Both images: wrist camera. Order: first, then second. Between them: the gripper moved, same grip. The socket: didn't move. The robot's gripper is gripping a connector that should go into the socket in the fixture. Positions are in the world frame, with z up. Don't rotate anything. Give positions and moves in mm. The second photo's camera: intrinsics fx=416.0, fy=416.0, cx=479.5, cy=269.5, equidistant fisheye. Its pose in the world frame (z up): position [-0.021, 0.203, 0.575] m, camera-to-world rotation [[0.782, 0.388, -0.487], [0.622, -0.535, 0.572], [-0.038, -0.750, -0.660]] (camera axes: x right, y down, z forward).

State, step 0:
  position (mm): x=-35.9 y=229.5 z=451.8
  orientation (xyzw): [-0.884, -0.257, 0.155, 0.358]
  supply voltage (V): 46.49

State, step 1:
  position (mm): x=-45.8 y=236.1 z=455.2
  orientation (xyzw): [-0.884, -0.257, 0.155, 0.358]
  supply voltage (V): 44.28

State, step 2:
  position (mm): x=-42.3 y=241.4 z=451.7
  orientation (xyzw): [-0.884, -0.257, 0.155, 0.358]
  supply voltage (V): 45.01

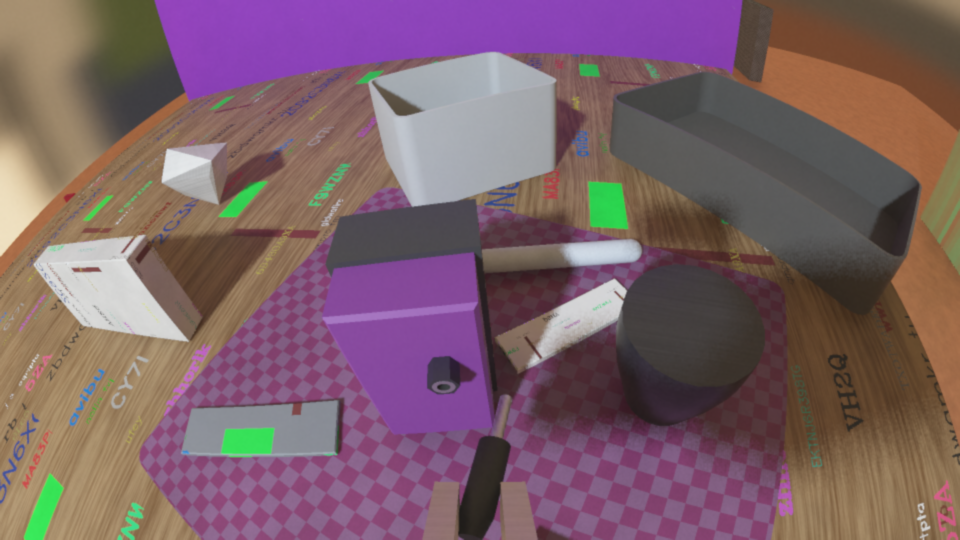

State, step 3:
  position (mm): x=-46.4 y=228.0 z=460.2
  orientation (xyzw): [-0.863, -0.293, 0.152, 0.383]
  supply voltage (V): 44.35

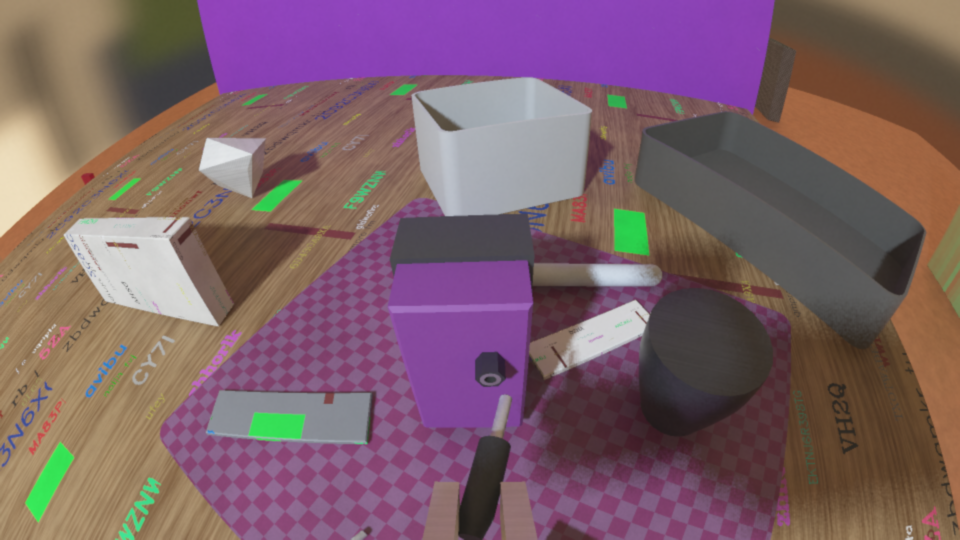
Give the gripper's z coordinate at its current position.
460.2 mm
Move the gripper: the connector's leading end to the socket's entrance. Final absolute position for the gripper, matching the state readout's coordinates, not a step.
x=-55.3 y=231.1 z=458.7
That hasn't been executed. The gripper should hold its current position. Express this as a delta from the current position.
x=0.0 y=0.0 z=0.0
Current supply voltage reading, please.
44.35 V
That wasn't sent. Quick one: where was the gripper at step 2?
x=-42.3 y=241.4 z=451.7
